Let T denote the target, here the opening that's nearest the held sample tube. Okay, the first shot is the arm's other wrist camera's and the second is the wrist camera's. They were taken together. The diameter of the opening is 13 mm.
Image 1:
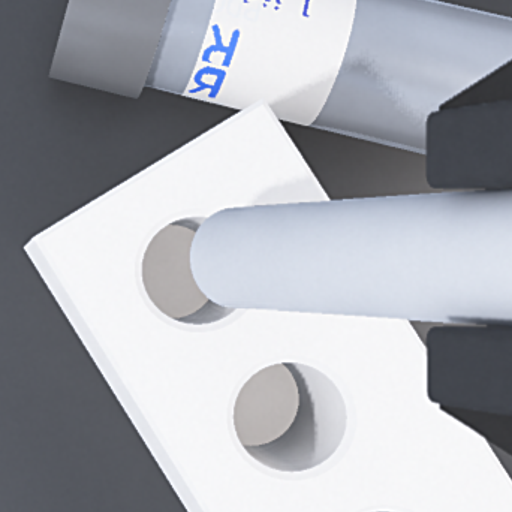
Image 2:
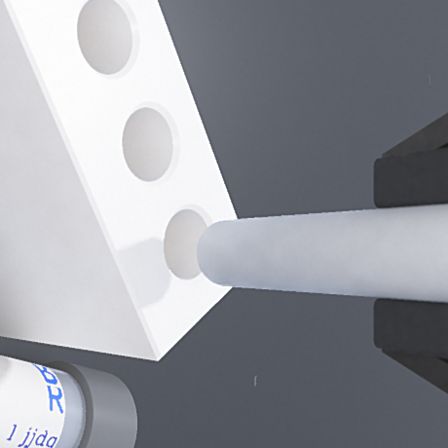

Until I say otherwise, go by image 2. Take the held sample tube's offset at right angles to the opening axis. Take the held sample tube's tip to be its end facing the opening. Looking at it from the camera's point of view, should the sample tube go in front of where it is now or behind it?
behind
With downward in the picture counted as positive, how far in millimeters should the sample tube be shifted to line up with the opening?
-1 mm
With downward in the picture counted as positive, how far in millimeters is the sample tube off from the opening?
+1 mm
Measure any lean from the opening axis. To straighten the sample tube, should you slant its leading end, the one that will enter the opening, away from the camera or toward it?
toward
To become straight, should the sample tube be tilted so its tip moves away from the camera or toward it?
It should be tilted so its tip moves toward the camera.
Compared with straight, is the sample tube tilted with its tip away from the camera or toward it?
It's tilted with its tip away from the camera.
